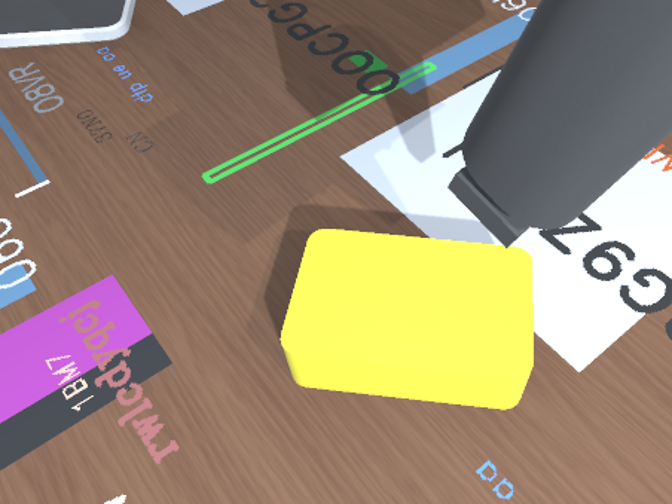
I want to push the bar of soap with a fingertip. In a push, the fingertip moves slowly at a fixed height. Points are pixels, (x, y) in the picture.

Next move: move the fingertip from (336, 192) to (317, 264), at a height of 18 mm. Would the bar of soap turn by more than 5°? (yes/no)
yes
